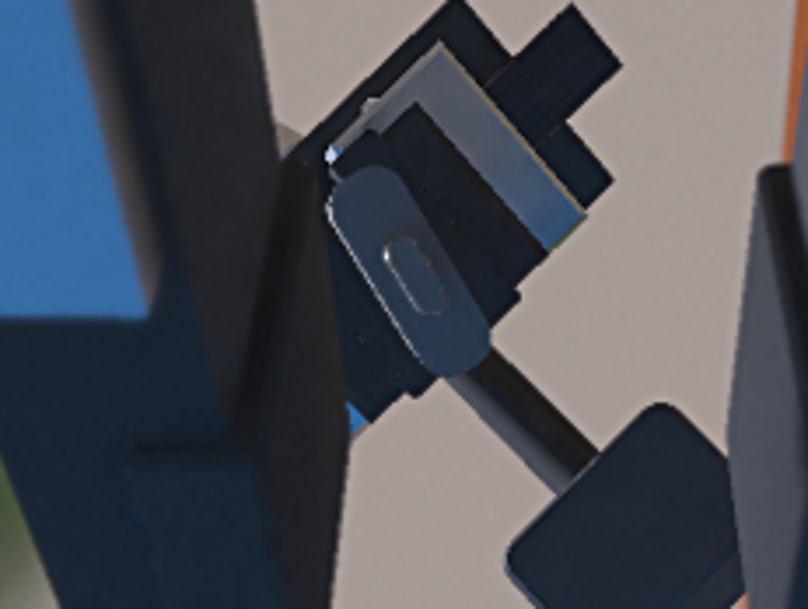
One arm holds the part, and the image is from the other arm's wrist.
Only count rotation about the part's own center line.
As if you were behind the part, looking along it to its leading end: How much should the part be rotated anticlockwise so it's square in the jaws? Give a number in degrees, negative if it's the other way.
-11

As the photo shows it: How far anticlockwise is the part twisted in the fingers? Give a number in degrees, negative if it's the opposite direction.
-11

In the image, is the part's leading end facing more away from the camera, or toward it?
toward
